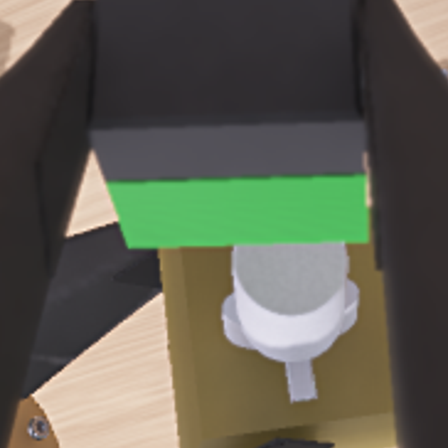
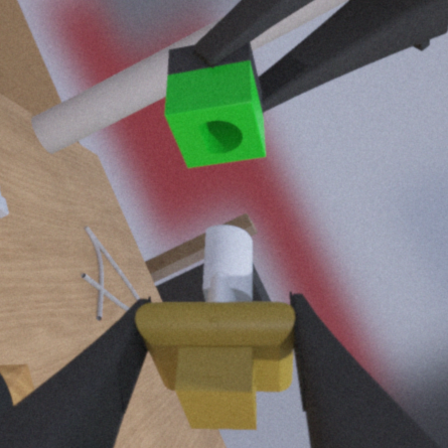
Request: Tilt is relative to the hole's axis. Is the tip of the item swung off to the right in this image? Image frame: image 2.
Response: Yes.
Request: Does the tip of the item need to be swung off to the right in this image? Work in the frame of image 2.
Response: No.
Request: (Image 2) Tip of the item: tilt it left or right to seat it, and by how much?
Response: Left by 2°
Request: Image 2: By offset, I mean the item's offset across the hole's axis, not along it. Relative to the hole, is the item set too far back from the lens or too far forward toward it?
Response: Too far back from the lens, 3 mm.
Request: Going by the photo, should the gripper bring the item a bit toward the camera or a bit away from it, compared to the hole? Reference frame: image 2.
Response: A bit toward the camera, 3 mm.
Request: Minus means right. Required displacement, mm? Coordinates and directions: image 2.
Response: 2 mm
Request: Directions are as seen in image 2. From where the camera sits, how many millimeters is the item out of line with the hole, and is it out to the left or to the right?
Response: 2 mm, to the right
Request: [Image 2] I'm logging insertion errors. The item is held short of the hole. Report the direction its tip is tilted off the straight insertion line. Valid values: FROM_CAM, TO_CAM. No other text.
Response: FROM_CAM
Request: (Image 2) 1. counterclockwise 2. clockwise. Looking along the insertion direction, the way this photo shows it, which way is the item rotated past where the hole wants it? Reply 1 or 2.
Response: 2
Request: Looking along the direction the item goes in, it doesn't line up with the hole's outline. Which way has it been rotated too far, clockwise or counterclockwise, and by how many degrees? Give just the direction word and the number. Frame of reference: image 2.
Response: clockwise 8
